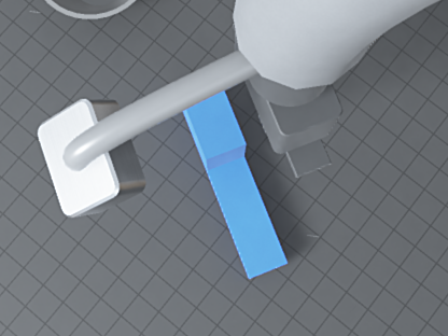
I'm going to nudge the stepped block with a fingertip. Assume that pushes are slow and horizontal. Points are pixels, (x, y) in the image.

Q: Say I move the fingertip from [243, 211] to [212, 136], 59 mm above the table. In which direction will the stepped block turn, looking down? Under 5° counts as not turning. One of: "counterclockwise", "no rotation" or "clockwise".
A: no rotation
